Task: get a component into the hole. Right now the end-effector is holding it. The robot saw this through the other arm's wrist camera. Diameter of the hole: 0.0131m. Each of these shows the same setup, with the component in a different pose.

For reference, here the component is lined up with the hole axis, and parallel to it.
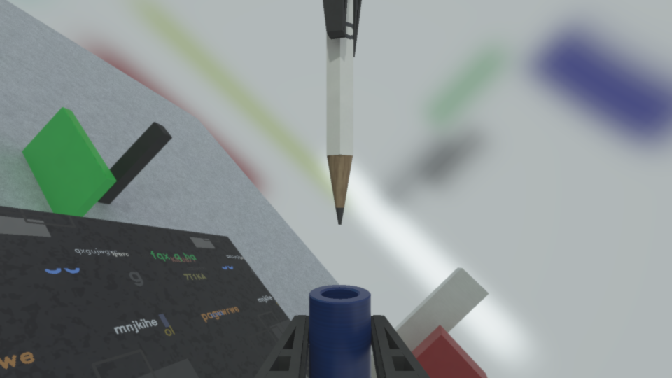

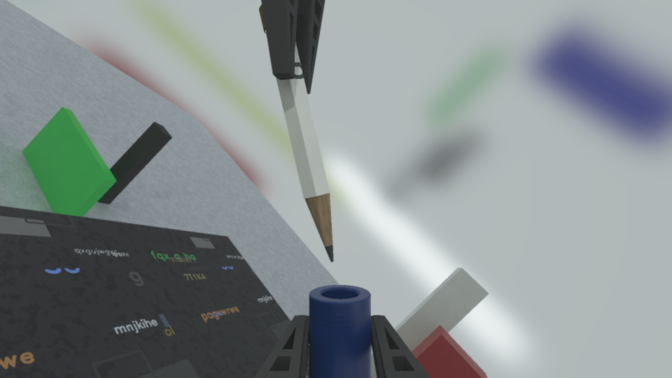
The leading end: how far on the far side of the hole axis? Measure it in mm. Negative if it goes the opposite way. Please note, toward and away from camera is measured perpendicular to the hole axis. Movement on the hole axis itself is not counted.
1
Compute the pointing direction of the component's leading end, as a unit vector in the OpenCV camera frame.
[0.22, 0.97, 0.02]

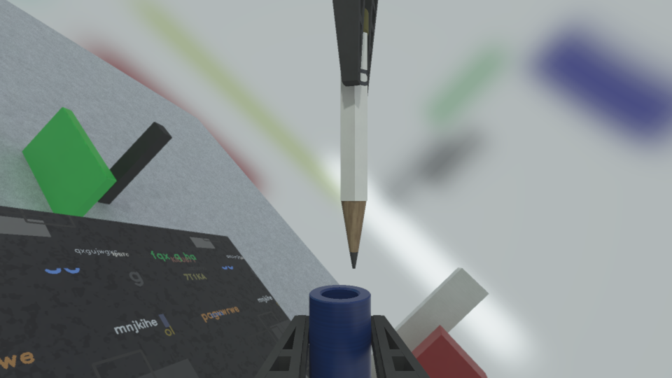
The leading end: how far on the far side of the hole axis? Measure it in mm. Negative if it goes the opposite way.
2
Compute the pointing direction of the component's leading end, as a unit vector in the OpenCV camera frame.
[0.00, 1.00, -0.02]

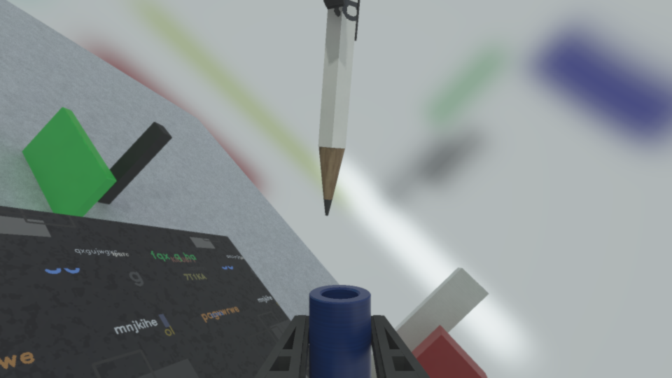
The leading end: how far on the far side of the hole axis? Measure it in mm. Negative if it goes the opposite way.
1
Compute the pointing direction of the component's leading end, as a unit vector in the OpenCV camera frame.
[-0.08, 0.99, 0.15]

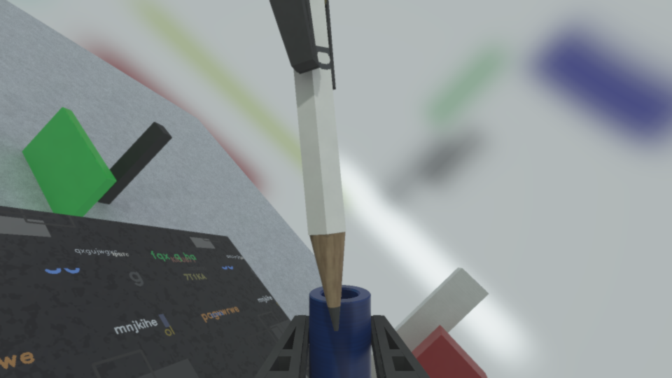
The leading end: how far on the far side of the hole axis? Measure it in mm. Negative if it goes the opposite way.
-35
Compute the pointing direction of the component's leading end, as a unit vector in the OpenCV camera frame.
[0.09, 0.99, -0.06]

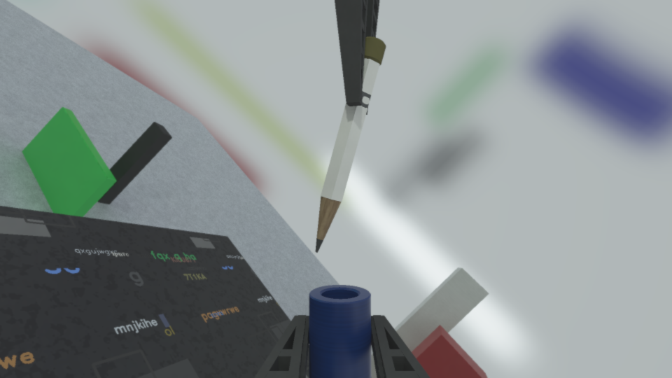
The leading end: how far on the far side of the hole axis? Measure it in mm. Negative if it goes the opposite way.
27
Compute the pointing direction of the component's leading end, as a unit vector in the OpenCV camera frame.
[-0.26, 0.96, 0.04]

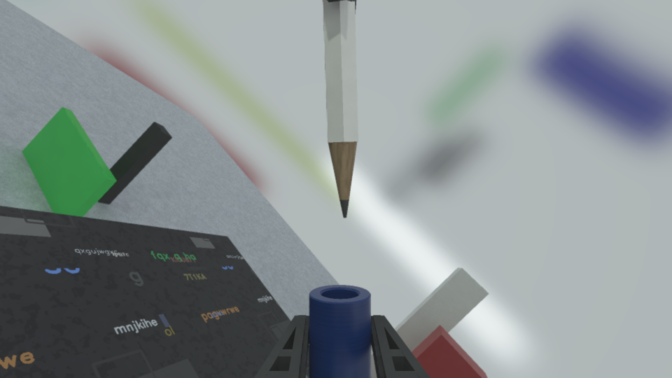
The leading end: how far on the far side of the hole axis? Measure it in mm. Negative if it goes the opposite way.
-10
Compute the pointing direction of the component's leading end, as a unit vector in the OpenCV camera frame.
[0.04, 0.99, 0.12]
